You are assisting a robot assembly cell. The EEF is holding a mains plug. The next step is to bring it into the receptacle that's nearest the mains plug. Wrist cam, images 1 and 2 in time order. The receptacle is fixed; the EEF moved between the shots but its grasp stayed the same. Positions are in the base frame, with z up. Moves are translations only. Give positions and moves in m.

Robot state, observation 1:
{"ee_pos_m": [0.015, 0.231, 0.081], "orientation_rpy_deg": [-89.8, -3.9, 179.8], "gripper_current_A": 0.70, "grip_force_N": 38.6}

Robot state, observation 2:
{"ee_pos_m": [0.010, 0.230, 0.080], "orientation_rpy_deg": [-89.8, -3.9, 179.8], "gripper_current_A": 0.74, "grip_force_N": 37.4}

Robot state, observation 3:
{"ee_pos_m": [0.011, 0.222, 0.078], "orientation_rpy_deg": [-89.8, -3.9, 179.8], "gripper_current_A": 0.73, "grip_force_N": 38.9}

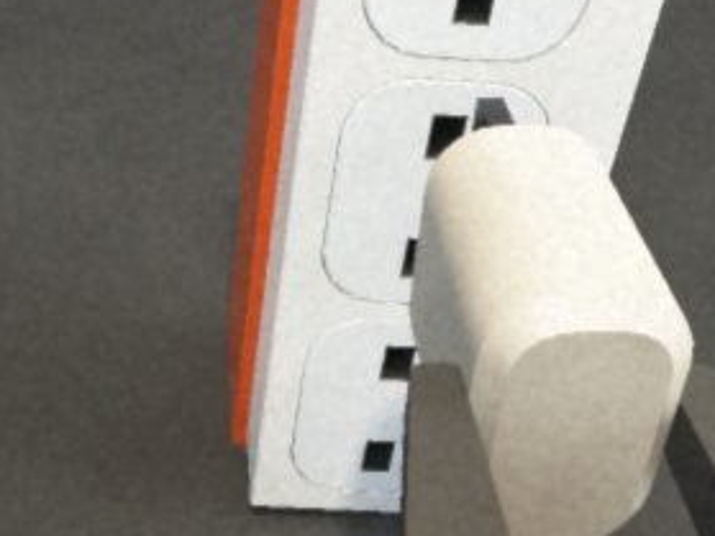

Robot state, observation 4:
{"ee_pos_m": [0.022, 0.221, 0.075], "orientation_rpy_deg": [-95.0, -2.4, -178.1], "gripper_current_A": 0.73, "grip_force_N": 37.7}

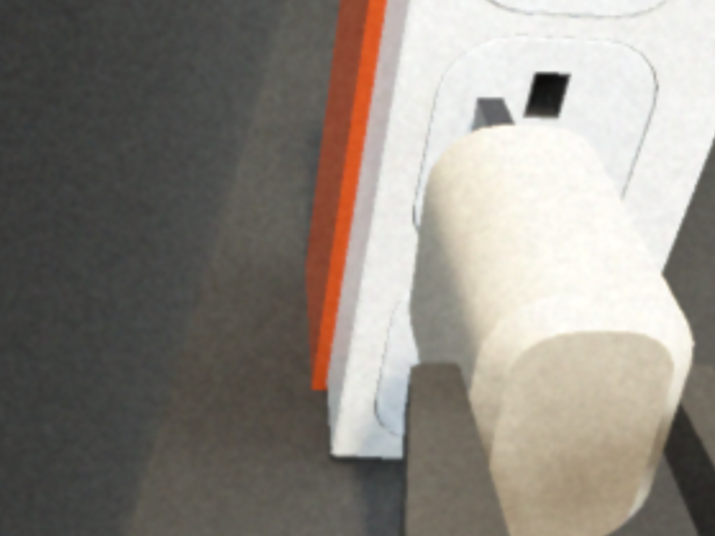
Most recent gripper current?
0.73 A

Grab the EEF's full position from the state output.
[0.022, 0.221, 0.075]
